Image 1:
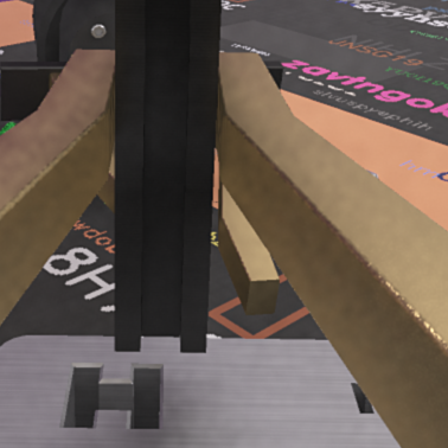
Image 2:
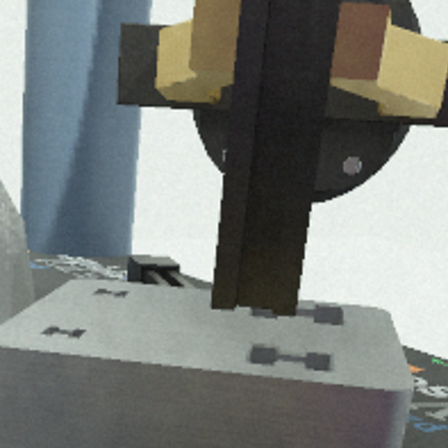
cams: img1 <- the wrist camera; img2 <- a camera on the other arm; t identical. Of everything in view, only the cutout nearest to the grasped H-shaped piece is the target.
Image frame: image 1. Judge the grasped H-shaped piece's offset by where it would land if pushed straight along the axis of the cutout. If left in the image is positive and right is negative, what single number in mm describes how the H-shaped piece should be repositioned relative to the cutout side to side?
+8 mm
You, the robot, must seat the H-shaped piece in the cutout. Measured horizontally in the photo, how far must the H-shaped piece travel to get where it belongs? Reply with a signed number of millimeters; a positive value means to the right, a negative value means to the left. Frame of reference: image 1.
-8 mm
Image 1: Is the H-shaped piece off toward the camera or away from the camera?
away from the camera
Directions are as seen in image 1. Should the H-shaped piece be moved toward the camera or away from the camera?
toward the camera
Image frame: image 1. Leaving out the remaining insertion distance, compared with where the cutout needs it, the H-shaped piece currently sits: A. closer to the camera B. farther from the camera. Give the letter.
B
